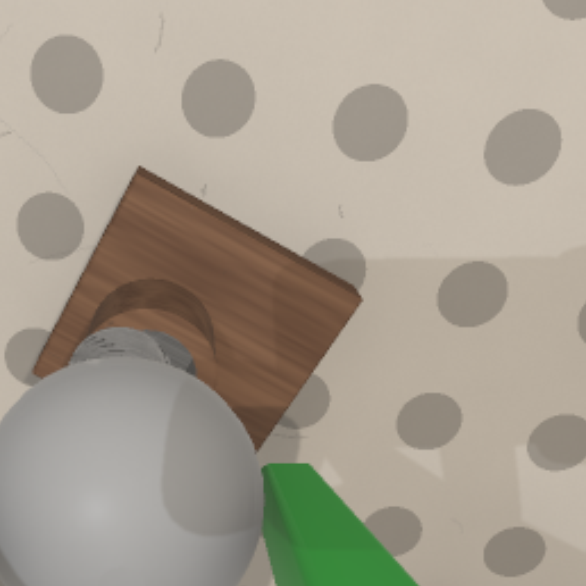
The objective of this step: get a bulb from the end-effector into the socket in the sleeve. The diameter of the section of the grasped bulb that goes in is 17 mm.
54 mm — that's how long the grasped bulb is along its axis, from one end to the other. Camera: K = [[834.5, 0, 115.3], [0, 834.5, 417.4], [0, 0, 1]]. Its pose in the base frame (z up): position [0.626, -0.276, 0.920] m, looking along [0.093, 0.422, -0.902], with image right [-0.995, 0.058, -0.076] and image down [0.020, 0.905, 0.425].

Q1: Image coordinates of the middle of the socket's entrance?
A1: (147, 376)
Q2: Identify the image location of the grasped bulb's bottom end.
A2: (119, 374)
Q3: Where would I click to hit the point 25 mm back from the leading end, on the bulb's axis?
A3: (120, 448)
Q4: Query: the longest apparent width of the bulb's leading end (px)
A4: 96 px
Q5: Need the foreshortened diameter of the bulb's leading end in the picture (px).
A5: 88 px
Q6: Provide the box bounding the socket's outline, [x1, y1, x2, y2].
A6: [98, 330, 196, 420]
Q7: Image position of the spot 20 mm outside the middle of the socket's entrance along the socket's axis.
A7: (141, 424)
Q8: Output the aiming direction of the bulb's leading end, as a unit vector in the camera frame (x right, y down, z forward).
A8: [0.00, -0.44, 0.90]
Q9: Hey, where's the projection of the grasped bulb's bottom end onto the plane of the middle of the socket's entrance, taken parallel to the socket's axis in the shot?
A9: (125, 341)
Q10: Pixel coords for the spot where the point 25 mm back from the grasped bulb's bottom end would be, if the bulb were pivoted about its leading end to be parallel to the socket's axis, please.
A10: (105, 445)
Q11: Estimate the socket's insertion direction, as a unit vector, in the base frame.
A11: [0.00, 0.00, -1.00]
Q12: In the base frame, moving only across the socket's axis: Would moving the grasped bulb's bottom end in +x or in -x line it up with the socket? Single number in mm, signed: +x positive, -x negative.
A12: -3.5
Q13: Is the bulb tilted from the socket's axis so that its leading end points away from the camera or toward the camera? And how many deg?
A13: toward, 1°
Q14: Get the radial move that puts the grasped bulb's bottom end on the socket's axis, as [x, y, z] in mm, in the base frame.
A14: [-3.5, 6.8, 0.0]
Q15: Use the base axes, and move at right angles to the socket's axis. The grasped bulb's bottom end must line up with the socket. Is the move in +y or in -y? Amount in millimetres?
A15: +y, 6.8 mm
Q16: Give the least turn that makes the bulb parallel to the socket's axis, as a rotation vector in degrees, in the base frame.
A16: [1, 4, 0]
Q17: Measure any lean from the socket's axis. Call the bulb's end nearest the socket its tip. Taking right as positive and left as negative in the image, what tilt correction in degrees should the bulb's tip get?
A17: 4°
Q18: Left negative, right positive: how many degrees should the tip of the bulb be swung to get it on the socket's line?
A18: 4°
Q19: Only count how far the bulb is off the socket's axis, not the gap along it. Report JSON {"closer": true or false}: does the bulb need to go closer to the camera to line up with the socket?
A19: {"closer": false}
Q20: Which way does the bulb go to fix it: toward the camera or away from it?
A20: Away from the camera, 6.0 mm.
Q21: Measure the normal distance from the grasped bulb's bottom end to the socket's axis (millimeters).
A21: 7.7 mm
